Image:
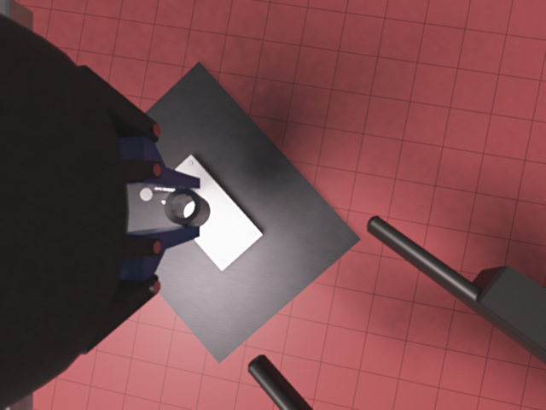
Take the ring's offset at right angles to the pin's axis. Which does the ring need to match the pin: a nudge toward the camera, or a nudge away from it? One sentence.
It needs a nudge away from the camera.

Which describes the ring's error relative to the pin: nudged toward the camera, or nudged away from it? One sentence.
It's nudged toward the camera.

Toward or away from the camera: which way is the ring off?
Toward the camera

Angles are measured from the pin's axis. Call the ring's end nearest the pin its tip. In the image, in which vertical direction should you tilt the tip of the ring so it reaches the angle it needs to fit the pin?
Up

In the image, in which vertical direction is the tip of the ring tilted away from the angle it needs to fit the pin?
Down

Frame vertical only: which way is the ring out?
Toward the bottom
